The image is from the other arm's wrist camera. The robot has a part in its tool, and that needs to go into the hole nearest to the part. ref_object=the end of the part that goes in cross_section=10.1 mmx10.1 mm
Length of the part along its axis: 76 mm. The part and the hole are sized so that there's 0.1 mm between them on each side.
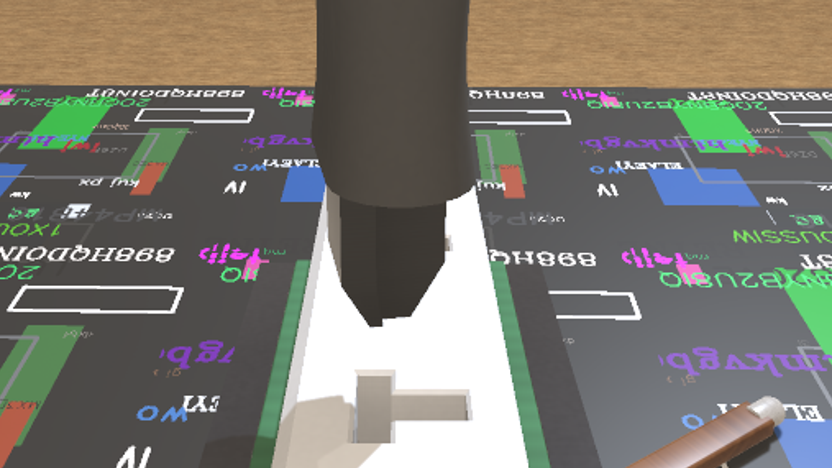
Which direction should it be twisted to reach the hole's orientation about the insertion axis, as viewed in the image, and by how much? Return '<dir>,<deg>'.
clockwise,11
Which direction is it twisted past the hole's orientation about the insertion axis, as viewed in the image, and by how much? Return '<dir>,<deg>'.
counterclockwise,11
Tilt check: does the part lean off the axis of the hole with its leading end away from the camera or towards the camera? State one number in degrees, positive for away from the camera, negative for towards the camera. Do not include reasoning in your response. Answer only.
-1
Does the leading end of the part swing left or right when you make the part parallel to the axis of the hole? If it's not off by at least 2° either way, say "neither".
neither
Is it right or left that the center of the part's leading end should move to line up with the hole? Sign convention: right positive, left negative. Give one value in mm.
2.2
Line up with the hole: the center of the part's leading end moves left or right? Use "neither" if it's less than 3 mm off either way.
neither
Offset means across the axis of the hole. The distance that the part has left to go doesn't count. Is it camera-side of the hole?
No.
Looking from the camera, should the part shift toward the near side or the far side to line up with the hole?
Near side
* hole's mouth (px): (410,404)
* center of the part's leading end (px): (387,314)
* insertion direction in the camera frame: [0.00, 0.96, 0.26]
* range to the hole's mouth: 9.4 cm
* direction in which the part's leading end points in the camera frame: [0.00, 0.97, 0.25]
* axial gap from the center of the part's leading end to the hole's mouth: 6.7 mm
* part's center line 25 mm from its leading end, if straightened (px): (387,59)
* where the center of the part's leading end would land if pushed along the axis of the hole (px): (388,376)
